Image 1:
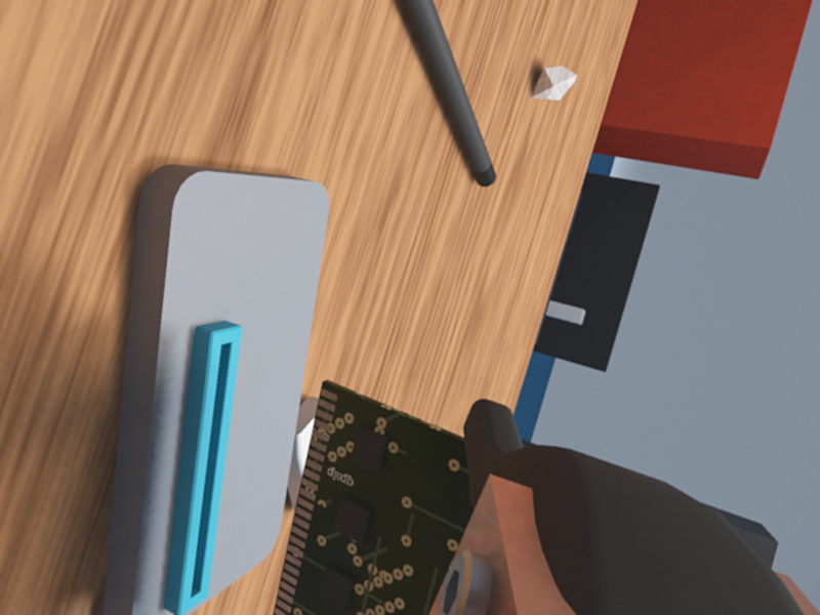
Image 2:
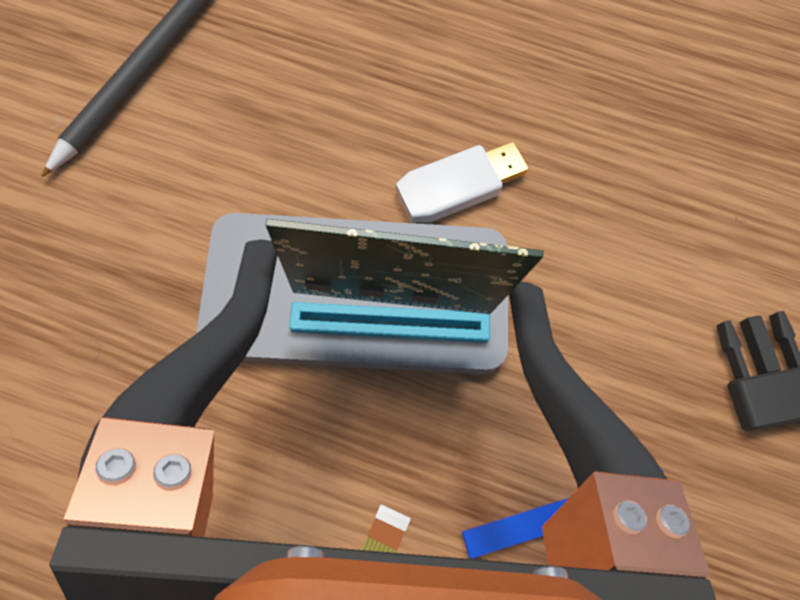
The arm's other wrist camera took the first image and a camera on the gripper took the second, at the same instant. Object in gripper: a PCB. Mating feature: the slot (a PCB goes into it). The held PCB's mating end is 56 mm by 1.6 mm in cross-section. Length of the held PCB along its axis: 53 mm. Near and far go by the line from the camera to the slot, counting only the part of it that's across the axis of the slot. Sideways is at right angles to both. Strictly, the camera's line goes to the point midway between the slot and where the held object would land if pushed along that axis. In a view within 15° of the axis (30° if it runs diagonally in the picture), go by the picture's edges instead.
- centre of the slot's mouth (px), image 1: (210, 475)
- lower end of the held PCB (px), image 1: (295, 516)
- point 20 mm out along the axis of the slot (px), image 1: (289, 512)
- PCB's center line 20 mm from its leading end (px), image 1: (381, 564)
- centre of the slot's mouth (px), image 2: (390, 320)
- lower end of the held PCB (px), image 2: (392, 301)
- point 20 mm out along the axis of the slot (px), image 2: (392, 302)
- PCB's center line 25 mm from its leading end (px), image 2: (397, 277)
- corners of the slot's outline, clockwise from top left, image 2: (300, 311), (480, 321), (480, 329), (299, 319)
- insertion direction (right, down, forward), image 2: [-0.04, 0.30, 0.95]
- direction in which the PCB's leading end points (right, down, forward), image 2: [-0.07, 0.24, 0.97]
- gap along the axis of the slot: 22 mm
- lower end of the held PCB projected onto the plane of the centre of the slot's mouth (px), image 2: (390, 321)
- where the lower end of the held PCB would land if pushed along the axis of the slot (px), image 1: (209, 476)
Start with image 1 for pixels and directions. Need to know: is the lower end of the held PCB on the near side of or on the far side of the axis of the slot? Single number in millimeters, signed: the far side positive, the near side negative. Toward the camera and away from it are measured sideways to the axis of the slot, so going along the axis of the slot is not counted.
0
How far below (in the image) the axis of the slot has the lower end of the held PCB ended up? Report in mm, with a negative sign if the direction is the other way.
0
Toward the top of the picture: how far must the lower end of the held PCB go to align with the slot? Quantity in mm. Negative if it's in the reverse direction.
0
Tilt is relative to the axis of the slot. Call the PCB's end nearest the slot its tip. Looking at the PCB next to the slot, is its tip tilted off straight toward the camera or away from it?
Its tip is tilted off away from the camera.
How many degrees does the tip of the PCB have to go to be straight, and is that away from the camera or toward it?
2°, toward the camera
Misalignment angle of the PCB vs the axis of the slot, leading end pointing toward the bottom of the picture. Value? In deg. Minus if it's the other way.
-3
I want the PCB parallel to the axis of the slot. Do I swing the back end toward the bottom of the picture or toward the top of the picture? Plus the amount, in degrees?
up, 3°
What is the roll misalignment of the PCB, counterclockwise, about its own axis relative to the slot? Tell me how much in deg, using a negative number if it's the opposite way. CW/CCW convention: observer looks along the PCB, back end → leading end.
-3
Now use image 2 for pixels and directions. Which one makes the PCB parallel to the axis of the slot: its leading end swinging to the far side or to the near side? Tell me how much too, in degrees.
near side, 3°
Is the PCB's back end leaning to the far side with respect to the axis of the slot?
no
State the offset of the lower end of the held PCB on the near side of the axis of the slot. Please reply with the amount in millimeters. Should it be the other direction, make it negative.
0
